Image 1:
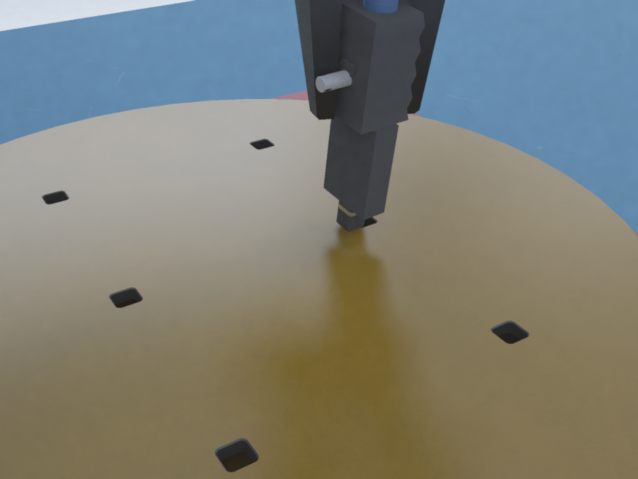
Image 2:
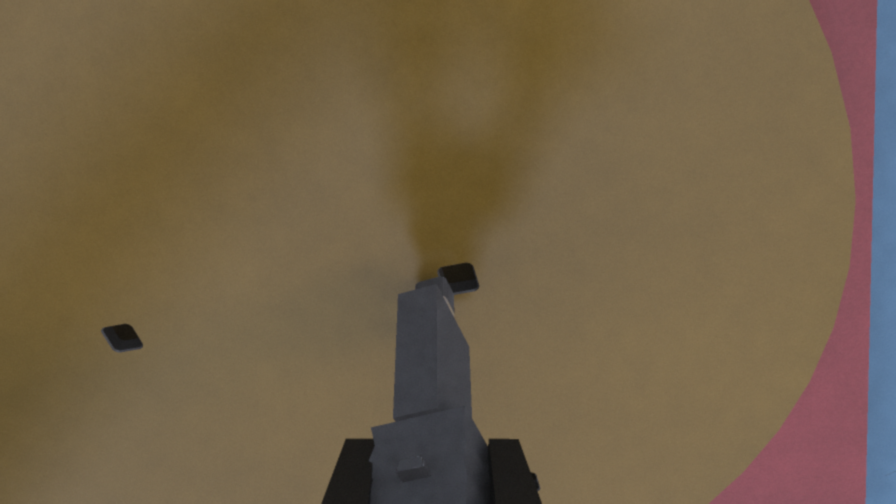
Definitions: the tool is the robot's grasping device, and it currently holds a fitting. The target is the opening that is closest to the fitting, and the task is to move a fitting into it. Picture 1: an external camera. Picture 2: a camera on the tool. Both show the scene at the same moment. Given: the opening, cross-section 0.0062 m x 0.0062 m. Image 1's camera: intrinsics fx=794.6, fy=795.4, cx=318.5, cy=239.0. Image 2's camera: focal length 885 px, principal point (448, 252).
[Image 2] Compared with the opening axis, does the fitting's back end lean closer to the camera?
No
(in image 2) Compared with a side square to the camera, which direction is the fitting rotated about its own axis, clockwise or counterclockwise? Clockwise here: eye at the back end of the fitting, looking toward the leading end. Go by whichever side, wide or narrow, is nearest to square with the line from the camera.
Counterclockwise
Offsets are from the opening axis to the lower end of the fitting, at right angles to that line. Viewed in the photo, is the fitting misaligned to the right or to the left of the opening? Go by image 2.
Left
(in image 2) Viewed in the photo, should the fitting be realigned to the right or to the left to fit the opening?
Right
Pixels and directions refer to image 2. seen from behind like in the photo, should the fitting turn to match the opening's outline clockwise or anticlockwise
clockwise
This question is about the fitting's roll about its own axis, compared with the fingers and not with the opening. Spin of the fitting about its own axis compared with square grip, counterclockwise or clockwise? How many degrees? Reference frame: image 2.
Counterclockwise, 21 degrees
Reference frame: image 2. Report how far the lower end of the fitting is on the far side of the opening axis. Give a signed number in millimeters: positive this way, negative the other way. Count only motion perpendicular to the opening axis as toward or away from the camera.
+2.2
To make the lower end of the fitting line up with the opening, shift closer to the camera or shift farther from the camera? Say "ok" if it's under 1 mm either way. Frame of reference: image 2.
Closer
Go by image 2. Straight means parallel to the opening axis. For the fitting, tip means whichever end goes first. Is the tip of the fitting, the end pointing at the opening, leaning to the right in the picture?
No
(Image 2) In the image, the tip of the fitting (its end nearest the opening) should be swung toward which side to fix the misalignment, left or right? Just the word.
right
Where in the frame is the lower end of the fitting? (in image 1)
(350, 223)
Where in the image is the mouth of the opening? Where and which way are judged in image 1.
(362, 220)
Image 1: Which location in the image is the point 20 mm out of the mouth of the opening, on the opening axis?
(364, 154)
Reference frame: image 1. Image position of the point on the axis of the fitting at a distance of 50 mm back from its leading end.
(373, 50)
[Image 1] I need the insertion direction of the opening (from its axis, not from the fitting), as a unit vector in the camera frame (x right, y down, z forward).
[0.00, 0.85, 0.53]
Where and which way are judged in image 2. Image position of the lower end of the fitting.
(434, 289)
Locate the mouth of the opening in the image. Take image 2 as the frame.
(458, 279)
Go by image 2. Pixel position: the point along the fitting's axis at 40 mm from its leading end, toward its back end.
(434, 480)
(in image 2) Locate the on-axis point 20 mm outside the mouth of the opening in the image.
(453, 354)
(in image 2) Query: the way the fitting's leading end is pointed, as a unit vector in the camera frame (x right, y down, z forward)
[-0.01, -0.68, 0.73]
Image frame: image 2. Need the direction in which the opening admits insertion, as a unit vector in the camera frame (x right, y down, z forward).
[0.05, -0.59, 0.81]
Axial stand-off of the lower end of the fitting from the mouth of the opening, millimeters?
0.7 mm
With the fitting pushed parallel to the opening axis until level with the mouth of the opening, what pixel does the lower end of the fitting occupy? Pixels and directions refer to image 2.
(434, 286)
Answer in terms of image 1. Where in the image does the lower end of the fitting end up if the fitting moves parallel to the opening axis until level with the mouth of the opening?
(349, 226)
